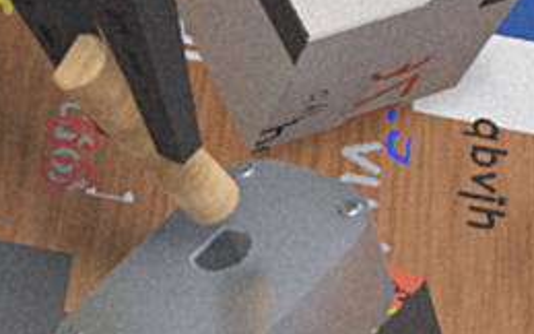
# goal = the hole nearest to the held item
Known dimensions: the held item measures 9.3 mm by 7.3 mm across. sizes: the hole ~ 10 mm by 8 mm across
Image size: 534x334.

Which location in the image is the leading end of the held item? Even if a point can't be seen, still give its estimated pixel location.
(214, 201)
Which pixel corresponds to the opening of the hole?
(220, 248)
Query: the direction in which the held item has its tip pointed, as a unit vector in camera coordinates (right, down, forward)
[0.56, 0.45, 0.69]
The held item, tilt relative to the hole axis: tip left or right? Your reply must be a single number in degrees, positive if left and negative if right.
-14
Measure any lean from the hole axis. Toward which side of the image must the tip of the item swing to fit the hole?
Left
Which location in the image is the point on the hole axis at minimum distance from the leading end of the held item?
(205, 210)
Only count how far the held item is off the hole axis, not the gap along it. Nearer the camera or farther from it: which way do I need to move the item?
Nearer the camera.
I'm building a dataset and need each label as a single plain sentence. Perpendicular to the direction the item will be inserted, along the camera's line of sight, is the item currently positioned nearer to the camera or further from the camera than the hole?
It is positioned further from the camera.
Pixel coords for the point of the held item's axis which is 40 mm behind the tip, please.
(101, 84)
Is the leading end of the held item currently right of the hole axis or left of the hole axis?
right
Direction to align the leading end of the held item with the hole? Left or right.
left
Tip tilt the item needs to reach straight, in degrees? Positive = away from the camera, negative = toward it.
-15°
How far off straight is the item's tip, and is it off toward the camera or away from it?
15°, away from the camera
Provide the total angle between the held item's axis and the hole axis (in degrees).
21°
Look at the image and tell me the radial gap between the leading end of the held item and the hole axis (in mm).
2.5 mm
